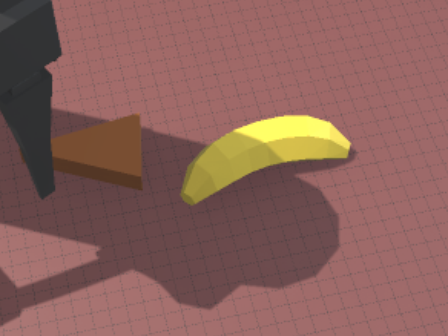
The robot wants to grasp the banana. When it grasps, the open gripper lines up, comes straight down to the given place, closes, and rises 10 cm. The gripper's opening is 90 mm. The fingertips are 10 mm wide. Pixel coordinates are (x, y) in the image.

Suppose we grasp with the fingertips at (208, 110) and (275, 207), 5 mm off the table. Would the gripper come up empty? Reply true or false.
false
